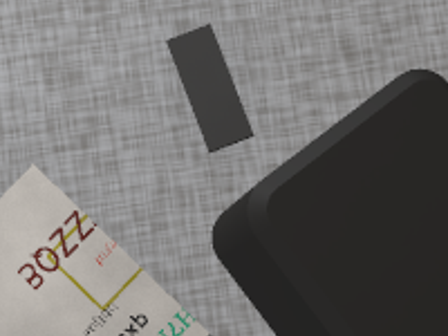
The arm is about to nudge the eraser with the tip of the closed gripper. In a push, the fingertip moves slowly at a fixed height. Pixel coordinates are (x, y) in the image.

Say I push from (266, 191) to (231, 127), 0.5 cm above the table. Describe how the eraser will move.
It slides along with almost no turn.
